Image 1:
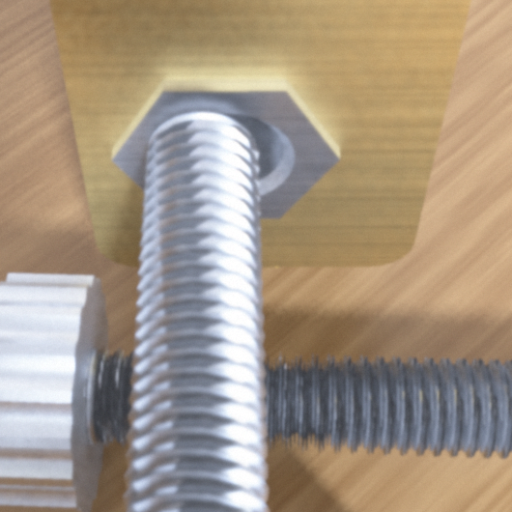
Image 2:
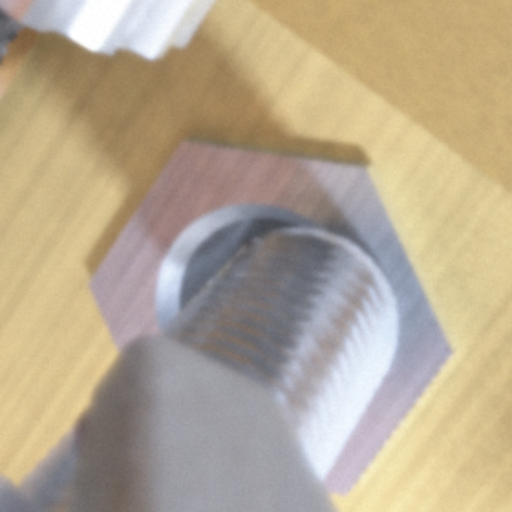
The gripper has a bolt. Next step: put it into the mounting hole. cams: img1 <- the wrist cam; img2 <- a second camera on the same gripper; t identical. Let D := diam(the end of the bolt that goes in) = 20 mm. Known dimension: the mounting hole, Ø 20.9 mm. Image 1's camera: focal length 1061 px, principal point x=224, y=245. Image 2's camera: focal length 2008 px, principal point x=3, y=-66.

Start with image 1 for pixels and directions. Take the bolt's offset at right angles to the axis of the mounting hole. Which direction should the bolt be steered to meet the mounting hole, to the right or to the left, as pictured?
It should be steered to the right.
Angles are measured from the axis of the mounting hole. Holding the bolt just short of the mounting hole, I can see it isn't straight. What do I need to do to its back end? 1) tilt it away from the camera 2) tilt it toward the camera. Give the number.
1
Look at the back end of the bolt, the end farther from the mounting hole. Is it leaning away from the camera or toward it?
Toward it
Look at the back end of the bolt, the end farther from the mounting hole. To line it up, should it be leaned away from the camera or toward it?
Away
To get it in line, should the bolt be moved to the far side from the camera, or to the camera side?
To the far side from the camera, 4 mm.
